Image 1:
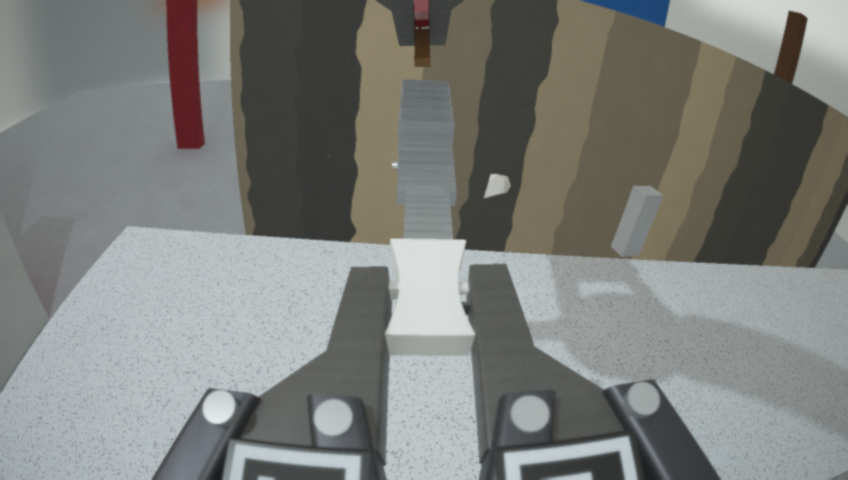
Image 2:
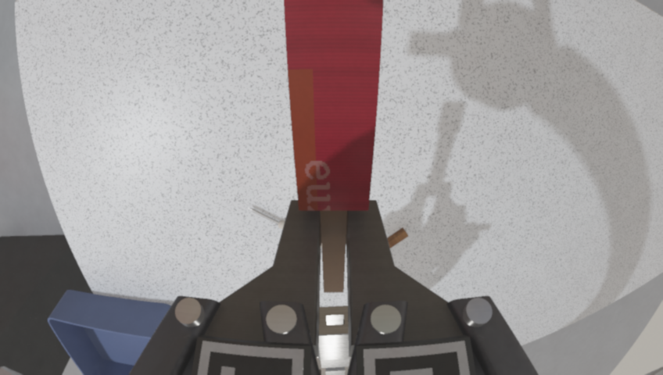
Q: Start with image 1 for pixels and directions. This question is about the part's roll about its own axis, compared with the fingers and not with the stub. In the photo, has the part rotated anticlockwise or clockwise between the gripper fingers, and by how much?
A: It has rotated 3° clockwise between the fingers.
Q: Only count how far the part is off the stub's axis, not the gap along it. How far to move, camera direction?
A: 1.5 mm toward the camera.
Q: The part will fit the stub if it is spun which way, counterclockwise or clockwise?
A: counterclockwise
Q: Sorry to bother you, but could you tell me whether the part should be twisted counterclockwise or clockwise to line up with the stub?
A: Counterclockwise
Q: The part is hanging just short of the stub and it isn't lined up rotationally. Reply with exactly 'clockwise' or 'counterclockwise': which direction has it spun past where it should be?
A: clockwise
